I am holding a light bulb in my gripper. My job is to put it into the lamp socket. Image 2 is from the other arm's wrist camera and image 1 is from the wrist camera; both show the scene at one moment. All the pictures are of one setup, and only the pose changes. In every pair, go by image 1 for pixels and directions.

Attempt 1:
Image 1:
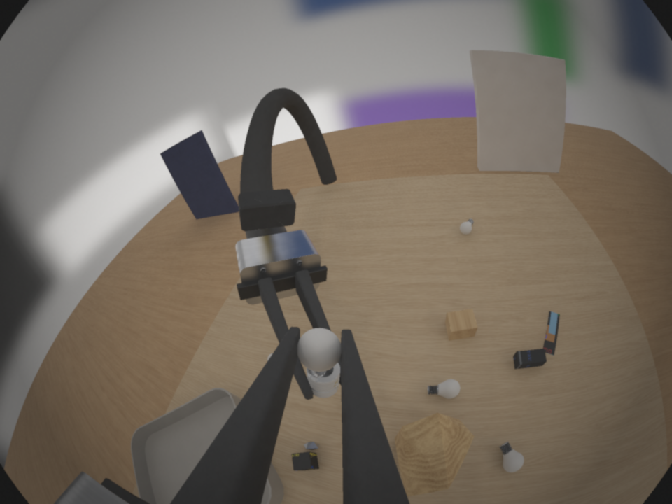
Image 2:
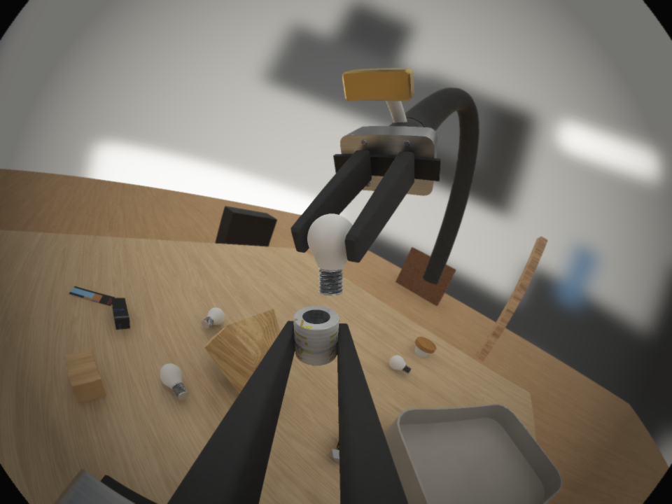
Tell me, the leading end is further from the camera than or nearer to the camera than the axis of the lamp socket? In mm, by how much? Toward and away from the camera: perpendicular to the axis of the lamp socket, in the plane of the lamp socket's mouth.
nearer, 7 mm
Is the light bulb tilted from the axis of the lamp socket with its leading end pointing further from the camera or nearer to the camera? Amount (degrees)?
further, 10 degrees
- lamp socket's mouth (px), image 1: (323, 368)
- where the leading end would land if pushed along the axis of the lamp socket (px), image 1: (316, 377)
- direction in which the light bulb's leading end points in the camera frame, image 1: [-0.12, 0.76, 0.64]

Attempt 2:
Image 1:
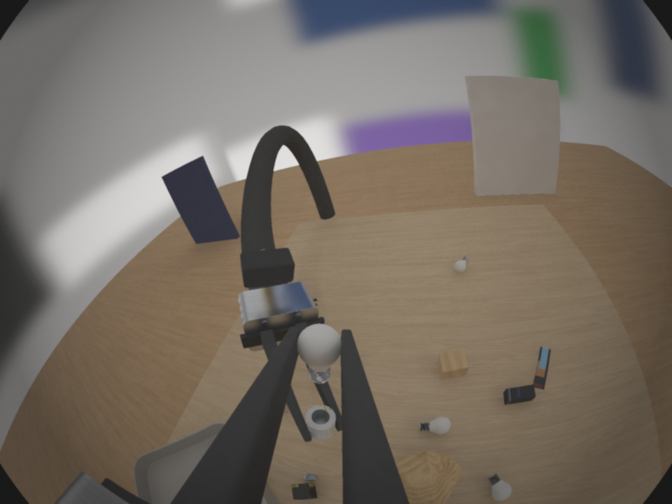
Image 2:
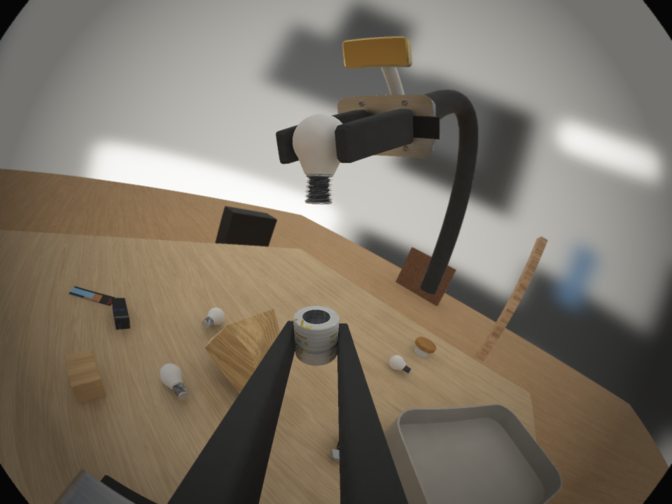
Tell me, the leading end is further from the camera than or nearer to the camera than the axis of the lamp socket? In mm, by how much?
0 mm
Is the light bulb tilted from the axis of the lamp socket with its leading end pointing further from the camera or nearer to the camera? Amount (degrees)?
0 degrees
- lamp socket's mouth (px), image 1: (320, 416)
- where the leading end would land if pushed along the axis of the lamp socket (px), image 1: (320, 416)
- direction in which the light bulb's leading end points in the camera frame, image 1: [-0.04, 0.91, 0.42]

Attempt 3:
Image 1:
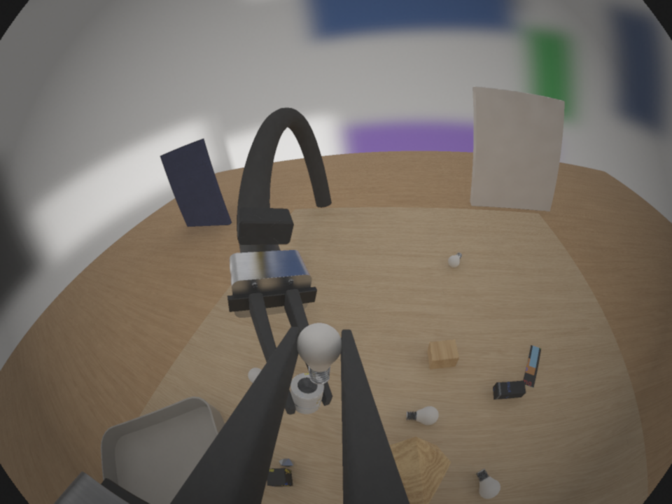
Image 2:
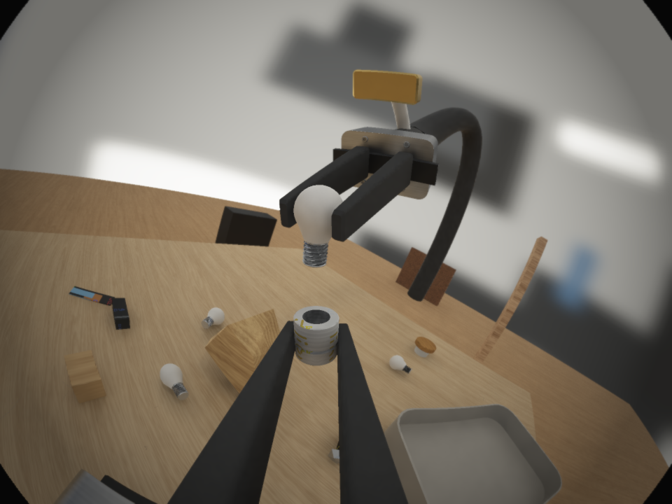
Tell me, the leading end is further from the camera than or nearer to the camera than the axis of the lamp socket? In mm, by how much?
nearer, 9 mm
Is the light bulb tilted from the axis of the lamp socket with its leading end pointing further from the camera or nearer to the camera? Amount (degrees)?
nearer, 3 degrees
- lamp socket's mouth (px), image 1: (307, 385)
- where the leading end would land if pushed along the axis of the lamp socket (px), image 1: (316, 397)
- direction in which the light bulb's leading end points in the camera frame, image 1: [-0.04, 0.93, 0.37]

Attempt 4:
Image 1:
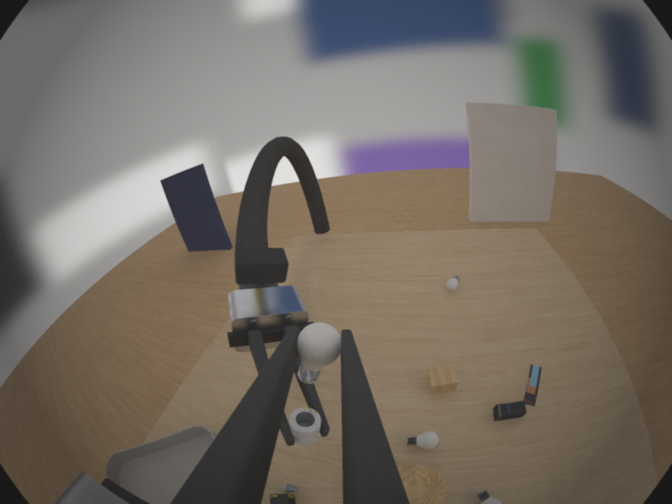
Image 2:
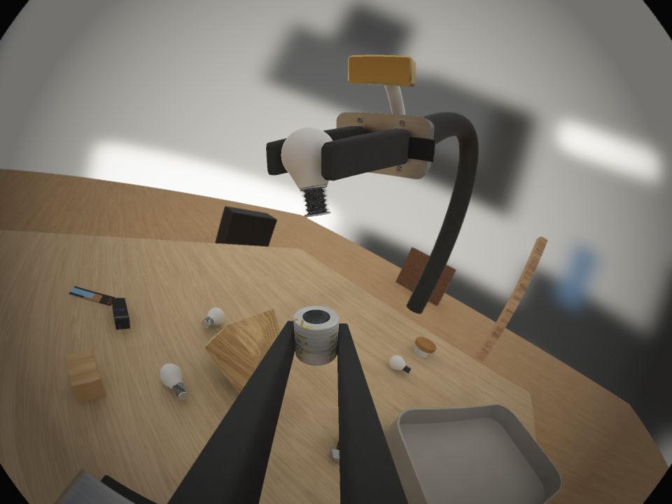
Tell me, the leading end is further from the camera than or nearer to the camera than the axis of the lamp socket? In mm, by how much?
further, 1 mm
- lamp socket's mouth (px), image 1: (305, 419)
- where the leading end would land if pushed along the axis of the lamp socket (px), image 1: (305, 418)
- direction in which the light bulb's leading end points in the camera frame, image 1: [-0.30, 0.90, 0.32]

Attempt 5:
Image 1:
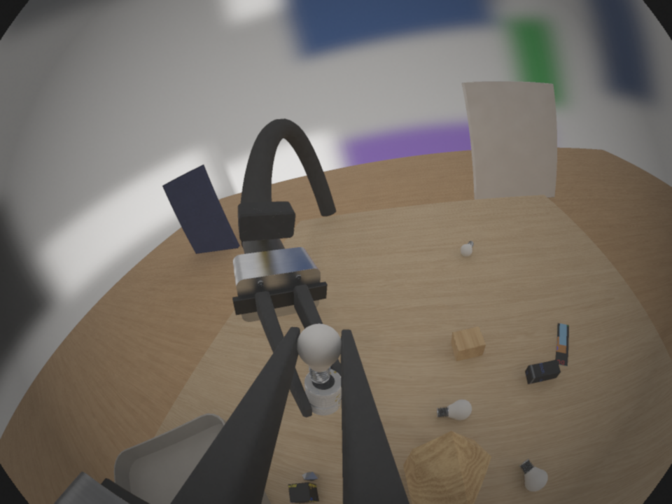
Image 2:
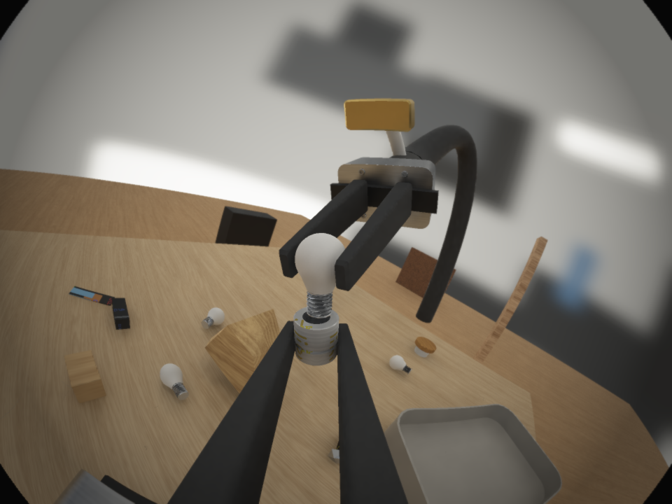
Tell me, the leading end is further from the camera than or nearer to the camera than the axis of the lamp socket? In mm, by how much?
further, 1 mm
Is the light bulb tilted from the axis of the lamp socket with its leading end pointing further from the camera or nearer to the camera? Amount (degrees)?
further, 3 degrees
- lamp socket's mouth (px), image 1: (323, 381)
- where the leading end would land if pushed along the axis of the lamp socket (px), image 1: (319, 379)
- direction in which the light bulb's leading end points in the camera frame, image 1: [-0.04, 0.91, 0.42]

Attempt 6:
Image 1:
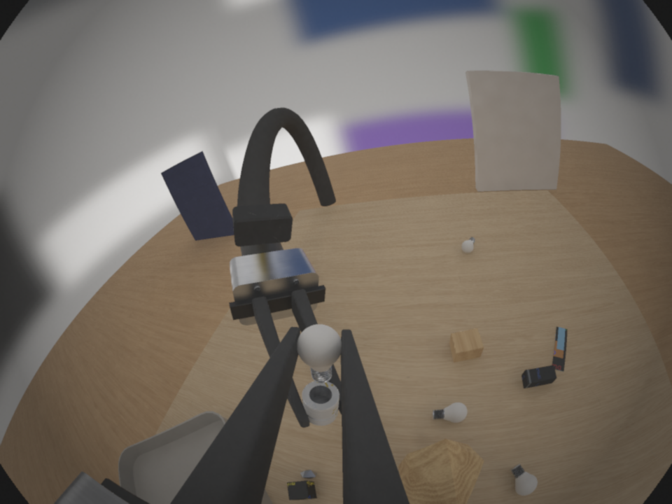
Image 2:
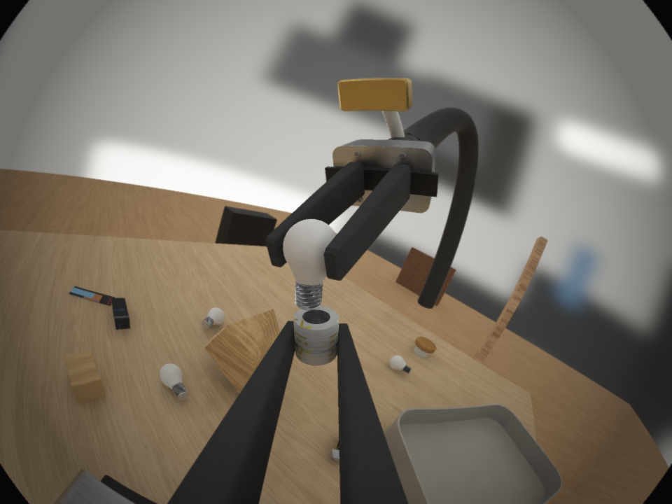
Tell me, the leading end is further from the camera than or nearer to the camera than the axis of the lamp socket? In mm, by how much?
further, 7 mm
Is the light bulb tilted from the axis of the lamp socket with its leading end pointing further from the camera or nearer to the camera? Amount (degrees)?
further, 1 degree
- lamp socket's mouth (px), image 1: (320, 394)
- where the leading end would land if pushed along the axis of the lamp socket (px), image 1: (321, 384)
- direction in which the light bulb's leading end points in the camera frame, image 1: [0.00, 0.90, 0.44]
